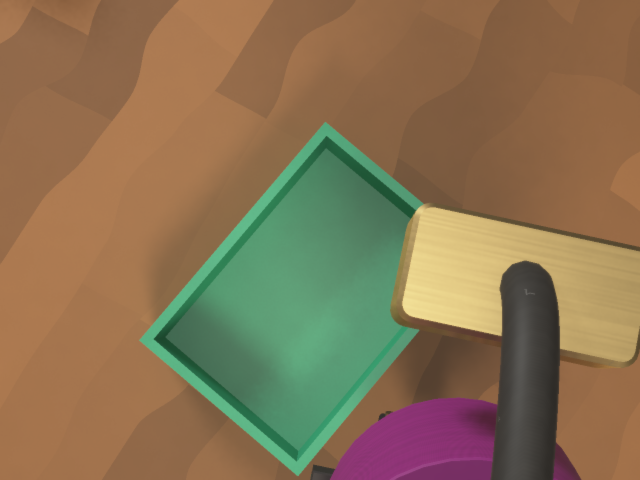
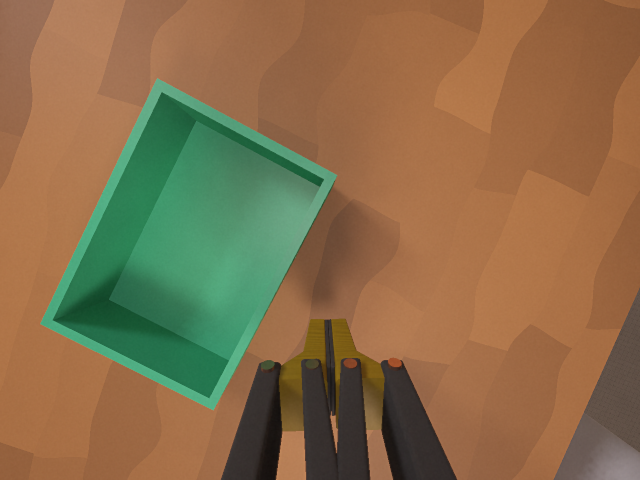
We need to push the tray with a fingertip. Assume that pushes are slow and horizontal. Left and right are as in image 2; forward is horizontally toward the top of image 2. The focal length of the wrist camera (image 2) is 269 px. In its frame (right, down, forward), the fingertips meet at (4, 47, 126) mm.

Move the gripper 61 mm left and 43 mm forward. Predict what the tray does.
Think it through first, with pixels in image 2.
The push goes from (328, 339) to (195, 248).
In image 2, it goes mostly left.
The center of mass is at (207, 246). Projected to the push's height, it's at (197, 248).
The push's line passes through the center of mass.
Pushing left, through the center of mass, slides it with almost no turn.
Answer: It slides along with almost no turn.
